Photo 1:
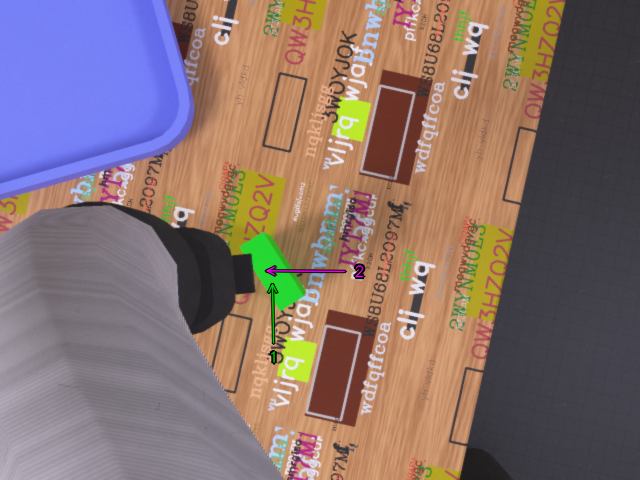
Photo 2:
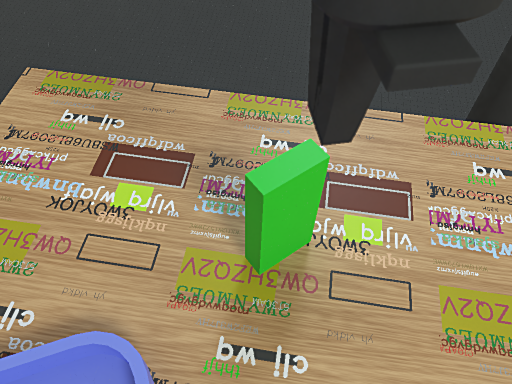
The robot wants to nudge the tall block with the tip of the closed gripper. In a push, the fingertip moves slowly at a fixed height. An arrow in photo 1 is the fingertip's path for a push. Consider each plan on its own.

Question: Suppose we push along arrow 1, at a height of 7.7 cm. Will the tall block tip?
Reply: Yes.

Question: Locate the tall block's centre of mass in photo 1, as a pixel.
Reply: (275, 270)

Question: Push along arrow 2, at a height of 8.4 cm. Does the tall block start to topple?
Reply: Yes
